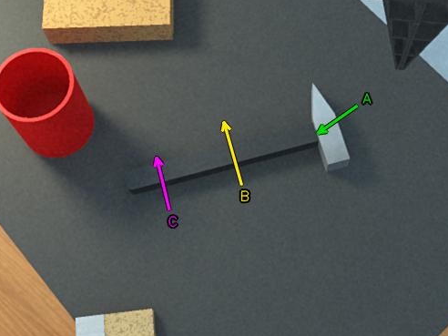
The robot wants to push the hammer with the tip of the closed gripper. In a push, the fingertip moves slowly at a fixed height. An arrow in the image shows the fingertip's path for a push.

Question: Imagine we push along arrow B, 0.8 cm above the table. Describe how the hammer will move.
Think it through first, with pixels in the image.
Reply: The push goes from (241, 184) to (224, 122).
In the image, it goes mostly up.
The center of mass is at (314, 136).
The push's line passes left of the center of mass.
Pushing up, left of the center of mass, turns it clockwise.
Answer: It slides, and turns clockwise by about 30° (seen from above).
